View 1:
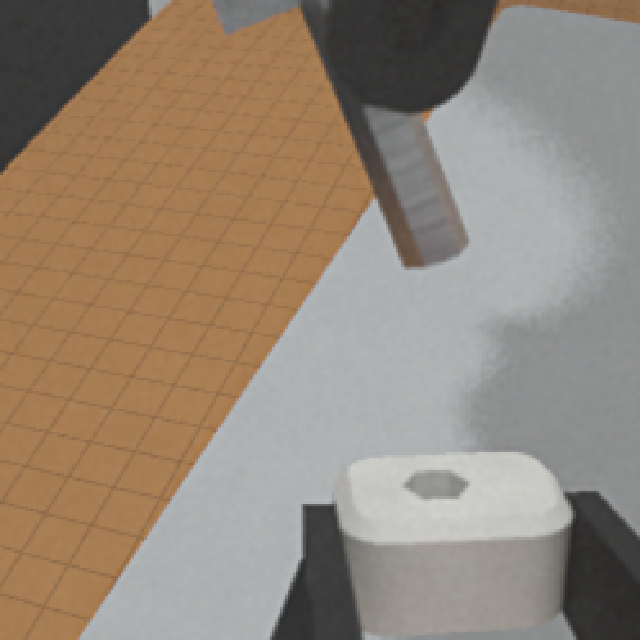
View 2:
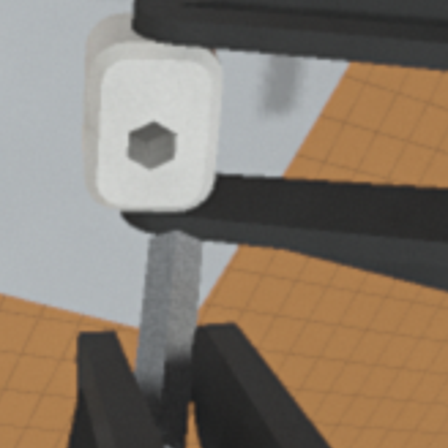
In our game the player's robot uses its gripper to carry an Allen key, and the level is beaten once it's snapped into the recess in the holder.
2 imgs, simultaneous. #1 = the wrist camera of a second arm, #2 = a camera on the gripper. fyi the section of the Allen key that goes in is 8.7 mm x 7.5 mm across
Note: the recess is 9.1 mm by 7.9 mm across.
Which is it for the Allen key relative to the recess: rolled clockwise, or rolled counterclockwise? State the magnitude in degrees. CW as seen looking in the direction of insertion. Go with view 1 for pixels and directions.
counterclockwise, 3 degrees
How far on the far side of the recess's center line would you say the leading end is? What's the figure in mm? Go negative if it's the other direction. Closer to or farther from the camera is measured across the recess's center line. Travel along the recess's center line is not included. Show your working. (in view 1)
View 1: leading end at (438, 258), recess at (436, 484)
View 2: leading end at (175, 247), recess at (151, 145)
Let g be the gap along the axis, d the offset away from view 1's camera, and s the offset to the right in view 1
s ≈ -0.6 mm
In view 1 it looks 26.9 mm out along the axis: 0.88 g + 0.47 d = 26.9
In view 2 it looks 1.0 mm across the axis (right is positive): -0.93 d + 0.37 s = 1.0
Solving: g = 31.3 mm, d = -1.3 mm
=> -1.3
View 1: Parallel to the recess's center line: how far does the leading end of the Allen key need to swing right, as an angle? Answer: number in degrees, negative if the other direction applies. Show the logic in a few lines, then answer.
Leading end at (438, 258)
10 mm back along its center line: (408, 181)
If it were straight, that would be at (439, 177)
The difference has a component of 31.4 px left
At about 8.5 px/mm, that's 31.4 / 8.5 = 3.7 mm
Its tail end leans asin(3.7 / 10) = 22° that way, so its leading end points right
=> -22
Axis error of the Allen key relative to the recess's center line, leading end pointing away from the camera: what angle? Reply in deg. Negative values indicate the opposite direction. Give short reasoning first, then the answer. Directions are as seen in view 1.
If it were straight, the Allen key would be seen about 73° from end-on
It's seen about 78° from end-on
Its tail end leans 78 - 73 = 5° farther from the camera, so its leading end points closer to the camera
=> -5
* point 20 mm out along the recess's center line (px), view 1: (441, 341)
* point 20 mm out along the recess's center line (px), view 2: (161, 204)
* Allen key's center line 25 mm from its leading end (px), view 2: (161, 397)
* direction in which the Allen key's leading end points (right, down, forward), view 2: [0.18, -0.71, 0.68]
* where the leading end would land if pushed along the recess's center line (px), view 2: (158, 150)
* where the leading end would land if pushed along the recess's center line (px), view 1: (431, 488)
